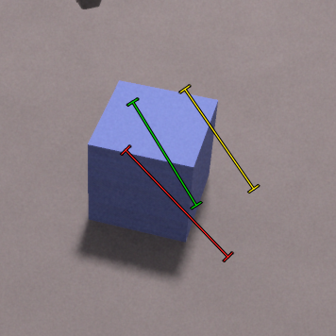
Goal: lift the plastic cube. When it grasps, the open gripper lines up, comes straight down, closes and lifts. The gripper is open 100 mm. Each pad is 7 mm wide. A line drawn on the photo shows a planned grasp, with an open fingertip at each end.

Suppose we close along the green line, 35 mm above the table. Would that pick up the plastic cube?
Yes.
